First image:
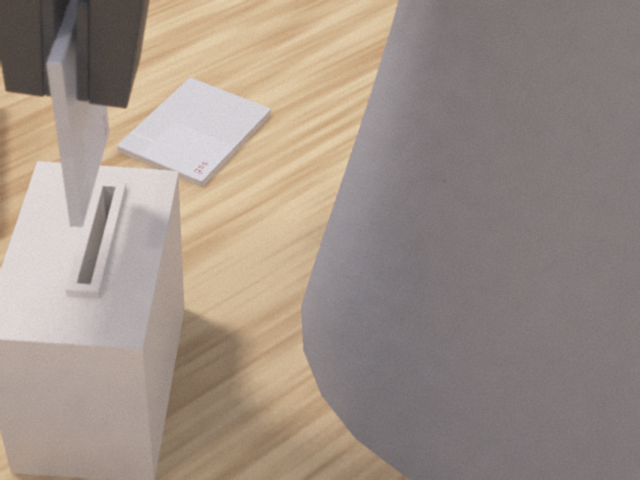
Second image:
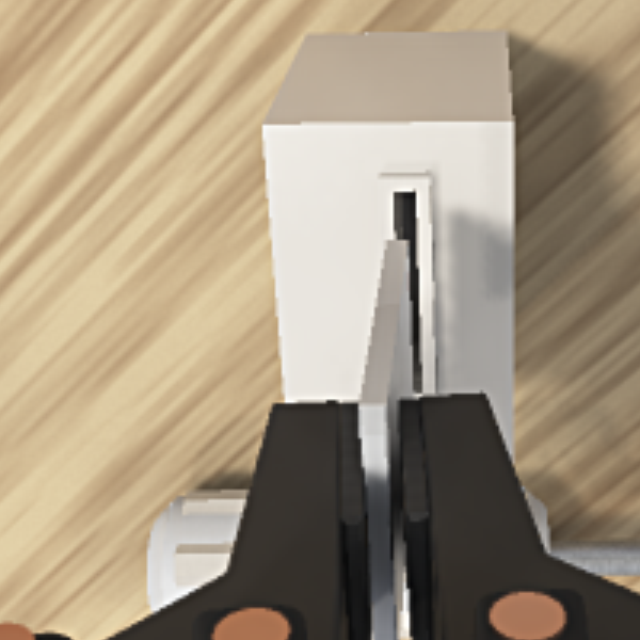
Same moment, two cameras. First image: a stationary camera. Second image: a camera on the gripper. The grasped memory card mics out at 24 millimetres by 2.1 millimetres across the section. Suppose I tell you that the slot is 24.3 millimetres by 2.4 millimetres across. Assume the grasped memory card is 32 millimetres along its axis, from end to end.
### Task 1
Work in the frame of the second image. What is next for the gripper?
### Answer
It's lined up and straight, so guide it straight in.
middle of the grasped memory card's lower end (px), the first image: [90, 177]
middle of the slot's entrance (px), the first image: [96, 232]
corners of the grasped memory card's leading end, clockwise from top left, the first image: [97, 131], [109, 132], [83, 228], [69, 227]
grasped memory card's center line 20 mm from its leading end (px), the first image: [79, 80]
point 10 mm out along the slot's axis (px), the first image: [91, 190]
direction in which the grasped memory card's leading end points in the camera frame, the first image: [-0.05, 0.71, 0.70]
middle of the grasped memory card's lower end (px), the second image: [401, 348]
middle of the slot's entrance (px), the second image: [408, 295]
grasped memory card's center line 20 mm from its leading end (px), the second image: [389, 456]
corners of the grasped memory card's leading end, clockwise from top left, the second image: [386, 238], [408, 238], [415, 450], [395, 450]
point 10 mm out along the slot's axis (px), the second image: [403, 337]
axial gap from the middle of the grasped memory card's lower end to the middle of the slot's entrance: 12.7 mm
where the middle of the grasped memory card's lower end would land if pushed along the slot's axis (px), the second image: [408, 294]
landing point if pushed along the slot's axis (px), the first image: [97, 232]
